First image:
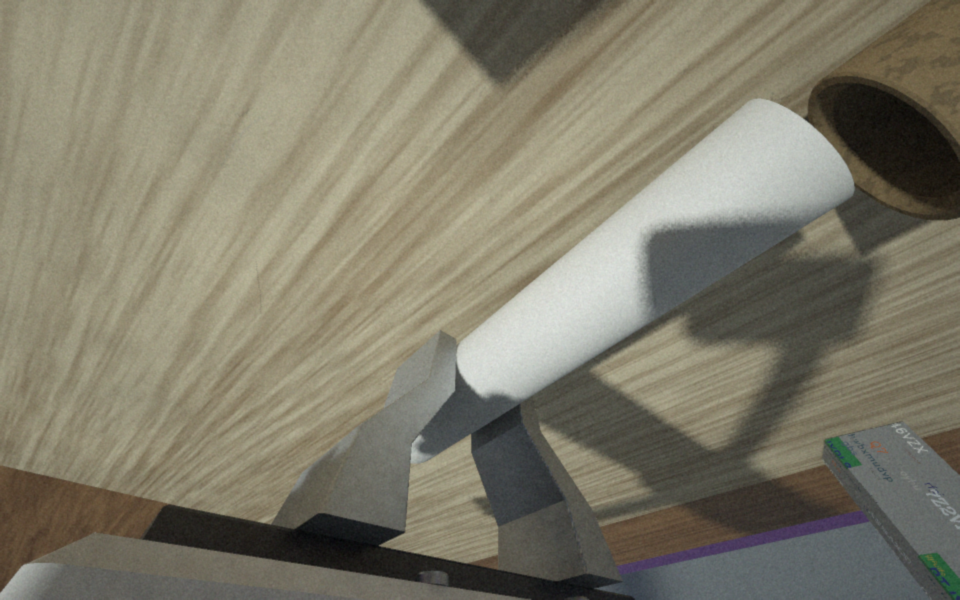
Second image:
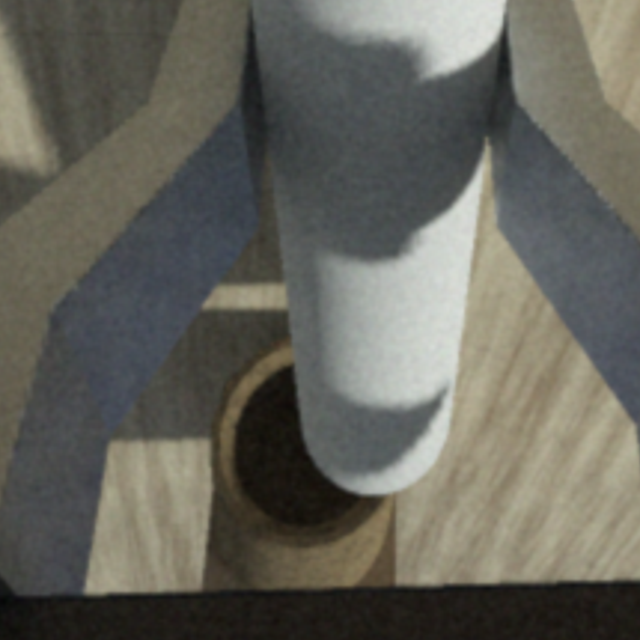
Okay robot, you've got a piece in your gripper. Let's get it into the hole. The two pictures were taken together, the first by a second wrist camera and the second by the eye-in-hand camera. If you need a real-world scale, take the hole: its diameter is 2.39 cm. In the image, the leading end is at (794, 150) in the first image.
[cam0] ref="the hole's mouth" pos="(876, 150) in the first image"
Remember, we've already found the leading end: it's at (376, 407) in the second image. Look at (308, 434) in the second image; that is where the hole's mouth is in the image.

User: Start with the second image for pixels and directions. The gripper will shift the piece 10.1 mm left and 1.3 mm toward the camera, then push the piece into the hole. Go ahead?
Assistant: Not yet. Swing the piece's tail end 3.7° right, pivoting on its leading end. Then make that move, and slide it straight in.
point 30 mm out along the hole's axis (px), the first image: (703, 255)
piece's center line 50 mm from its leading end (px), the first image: (568, 314)
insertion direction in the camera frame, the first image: [0.71, -0.54, -0.45]
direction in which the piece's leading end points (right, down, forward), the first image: [0.66, -0.59, -0.47]
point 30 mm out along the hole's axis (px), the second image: (314, 354)
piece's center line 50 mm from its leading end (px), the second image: (377, 253)
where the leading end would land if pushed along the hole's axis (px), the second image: (371, 432)
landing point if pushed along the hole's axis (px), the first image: (865, 103)
